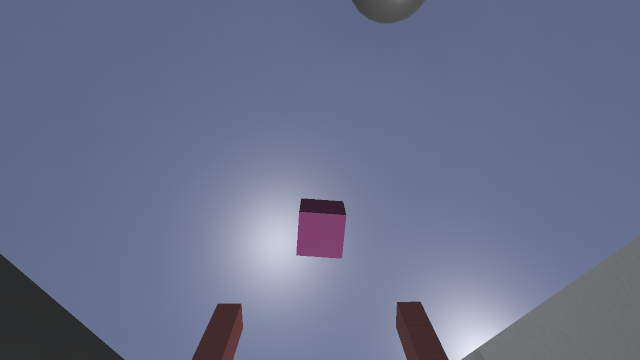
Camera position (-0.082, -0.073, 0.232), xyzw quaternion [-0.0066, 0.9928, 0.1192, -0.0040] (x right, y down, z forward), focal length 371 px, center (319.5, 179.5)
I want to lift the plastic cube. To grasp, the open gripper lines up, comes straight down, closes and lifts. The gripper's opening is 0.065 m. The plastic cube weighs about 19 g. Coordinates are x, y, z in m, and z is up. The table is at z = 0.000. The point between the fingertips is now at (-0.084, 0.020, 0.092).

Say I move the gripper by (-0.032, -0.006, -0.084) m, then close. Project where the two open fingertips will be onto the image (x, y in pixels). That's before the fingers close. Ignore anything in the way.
(317, 228) and (418, 227)

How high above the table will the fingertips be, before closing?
0.008 m

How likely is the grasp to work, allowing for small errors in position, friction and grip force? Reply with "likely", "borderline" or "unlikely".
unlikely
